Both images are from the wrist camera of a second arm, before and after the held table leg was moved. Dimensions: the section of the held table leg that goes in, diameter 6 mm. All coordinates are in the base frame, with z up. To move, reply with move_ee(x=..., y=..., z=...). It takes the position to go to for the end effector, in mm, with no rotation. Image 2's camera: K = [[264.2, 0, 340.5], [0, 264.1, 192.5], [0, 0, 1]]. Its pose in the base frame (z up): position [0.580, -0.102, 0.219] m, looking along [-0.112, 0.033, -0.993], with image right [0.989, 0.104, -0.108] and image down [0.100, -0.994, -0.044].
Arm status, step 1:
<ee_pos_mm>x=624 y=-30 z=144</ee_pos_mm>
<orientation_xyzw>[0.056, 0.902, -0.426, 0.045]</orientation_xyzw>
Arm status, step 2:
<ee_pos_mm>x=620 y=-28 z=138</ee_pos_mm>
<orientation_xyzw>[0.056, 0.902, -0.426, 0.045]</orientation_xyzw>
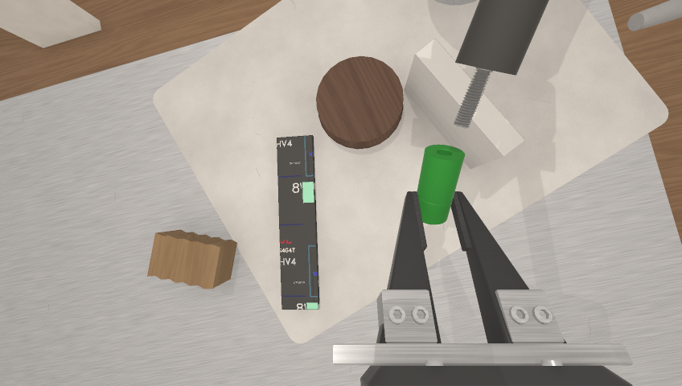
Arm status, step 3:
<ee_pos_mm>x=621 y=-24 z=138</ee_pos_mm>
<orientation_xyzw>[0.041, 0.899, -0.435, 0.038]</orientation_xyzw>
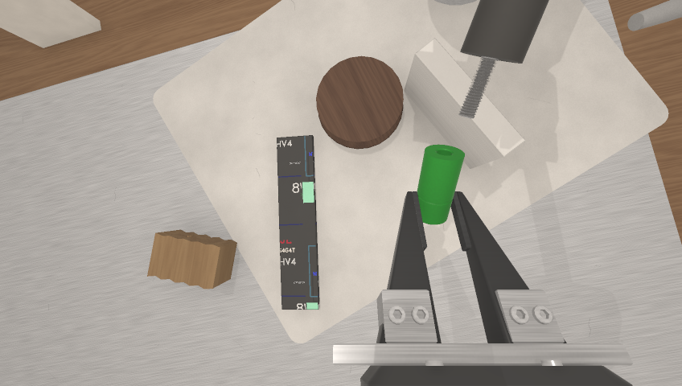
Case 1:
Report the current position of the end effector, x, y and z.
x=621 y=-24 z=138
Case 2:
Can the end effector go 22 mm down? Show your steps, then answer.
Now at x=621 y=-24 z=138
Move by x=0 y=0 z=-22
x: 621 + 0 = 621
y: -24 + 0 = -24
z: 138 - 22 = 116
Answer: move_ee(x=621, y=-24, z=116)
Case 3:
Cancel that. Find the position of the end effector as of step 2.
x=620 y=-28 z=138
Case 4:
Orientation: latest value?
[0.041, 0.899, -0.435, 0.038]
